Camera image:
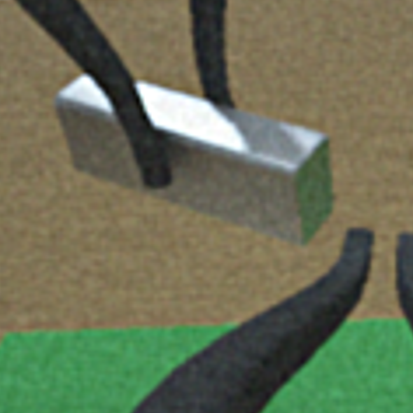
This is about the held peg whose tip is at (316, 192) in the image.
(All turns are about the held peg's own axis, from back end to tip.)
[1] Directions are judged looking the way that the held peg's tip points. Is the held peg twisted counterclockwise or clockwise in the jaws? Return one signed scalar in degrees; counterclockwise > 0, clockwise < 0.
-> -8
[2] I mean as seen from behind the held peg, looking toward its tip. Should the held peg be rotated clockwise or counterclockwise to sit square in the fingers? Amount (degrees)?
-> counterclockwise, 8 degrees
